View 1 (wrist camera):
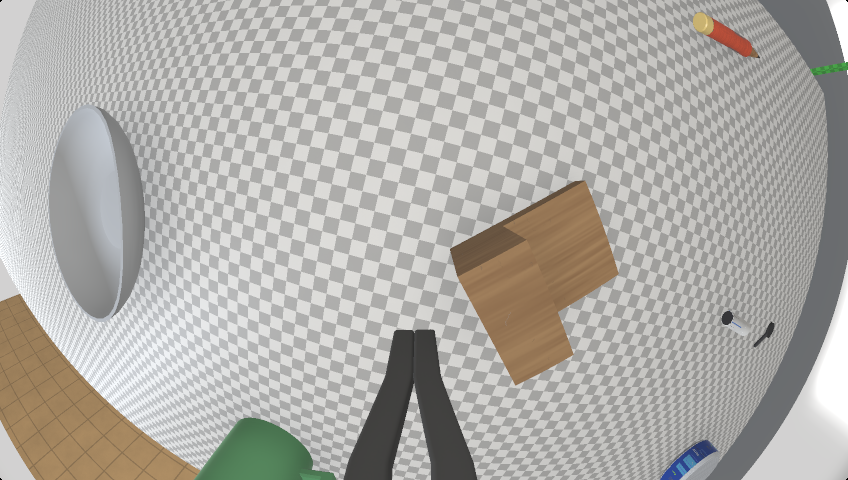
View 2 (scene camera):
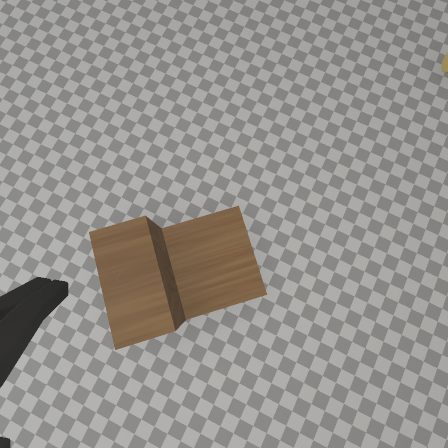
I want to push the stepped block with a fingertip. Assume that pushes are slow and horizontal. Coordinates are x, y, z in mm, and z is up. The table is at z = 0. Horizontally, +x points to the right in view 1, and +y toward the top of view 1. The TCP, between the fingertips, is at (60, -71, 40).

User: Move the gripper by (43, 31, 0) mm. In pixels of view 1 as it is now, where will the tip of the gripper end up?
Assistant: (514, 270)

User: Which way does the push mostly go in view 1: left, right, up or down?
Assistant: right

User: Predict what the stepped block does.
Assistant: It slides, and turns clockwise by about 25° (seen from above).

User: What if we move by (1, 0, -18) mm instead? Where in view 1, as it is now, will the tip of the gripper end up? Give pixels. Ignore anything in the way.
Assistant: (419, 320)

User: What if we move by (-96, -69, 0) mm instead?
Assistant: (263, 418)

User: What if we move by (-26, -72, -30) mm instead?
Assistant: (379, 407)

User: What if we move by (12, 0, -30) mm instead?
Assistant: (440, 310)

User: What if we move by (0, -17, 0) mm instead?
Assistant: (415, 367)

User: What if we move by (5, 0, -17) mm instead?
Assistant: (426, 320)
